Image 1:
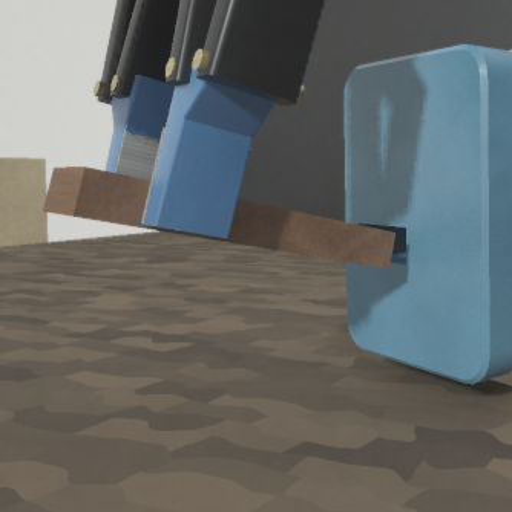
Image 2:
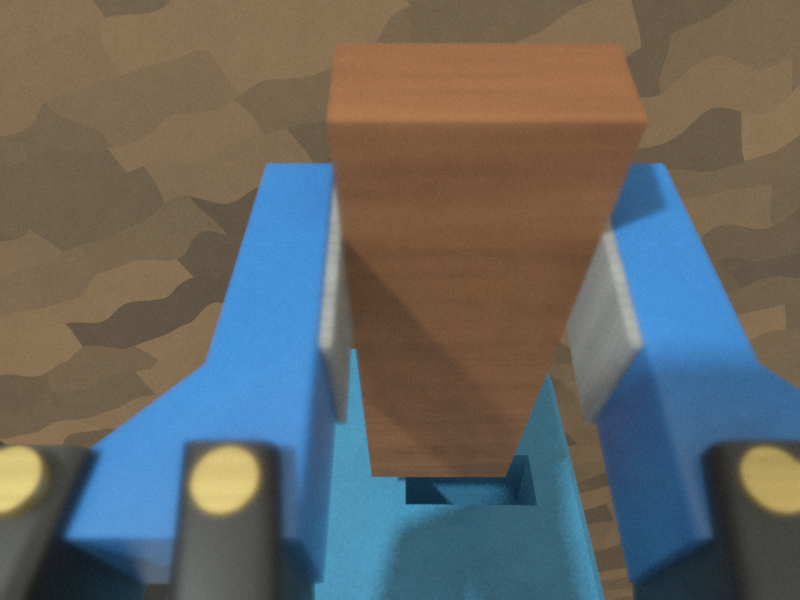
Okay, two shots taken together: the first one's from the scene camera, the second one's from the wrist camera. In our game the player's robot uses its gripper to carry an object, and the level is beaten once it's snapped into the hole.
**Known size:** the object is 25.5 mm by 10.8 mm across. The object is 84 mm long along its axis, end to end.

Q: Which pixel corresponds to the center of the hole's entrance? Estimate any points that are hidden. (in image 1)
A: (381, 243)
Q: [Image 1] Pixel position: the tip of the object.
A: (367, 247)
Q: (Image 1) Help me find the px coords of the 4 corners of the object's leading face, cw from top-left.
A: (347, 227), (395, 232), (389, 269), (341, 261)
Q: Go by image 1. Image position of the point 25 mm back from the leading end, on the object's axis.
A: (295, 234)
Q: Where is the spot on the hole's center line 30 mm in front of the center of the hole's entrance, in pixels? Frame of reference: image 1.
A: (297, 251)
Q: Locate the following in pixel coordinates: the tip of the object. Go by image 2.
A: (437, 449)
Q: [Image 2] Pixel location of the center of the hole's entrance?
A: (469, 478)
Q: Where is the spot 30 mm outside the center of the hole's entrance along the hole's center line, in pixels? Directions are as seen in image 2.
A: (483, 383)
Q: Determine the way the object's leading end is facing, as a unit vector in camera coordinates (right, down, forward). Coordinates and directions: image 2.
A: [0.00, 0.59, 0.81]
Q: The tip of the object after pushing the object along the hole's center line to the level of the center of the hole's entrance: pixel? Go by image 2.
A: (435, 478)
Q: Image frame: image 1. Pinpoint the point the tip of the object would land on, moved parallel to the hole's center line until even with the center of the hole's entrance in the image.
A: (394, 244)
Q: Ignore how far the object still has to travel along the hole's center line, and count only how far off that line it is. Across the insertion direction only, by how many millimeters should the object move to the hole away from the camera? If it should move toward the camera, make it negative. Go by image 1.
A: +7.0 mm
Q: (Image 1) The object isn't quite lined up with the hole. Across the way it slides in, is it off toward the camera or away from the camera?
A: toward
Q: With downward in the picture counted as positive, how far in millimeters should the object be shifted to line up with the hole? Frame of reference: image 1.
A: -1.0 mm
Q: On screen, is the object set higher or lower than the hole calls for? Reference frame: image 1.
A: lower
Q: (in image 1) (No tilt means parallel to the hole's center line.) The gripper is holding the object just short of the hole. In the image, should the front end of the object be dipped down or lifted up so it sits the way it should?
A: up
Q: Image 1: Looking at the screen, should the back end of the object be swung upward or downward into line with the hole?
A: downward
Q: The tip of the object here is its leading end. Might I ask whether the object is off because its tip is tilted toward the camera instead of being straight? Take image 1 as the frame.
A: No
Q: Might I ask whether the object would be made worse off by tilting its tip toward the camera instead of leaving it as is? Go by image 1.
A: No
